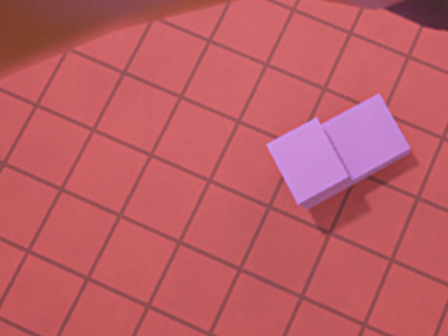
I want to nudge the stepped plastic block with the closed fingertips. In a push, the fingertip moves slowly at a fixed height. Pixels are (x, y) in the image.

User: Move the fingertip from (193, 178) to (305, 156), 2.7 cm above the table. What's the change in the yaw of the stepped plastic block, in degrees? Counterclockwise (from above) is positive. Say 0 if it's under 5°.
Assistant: 0
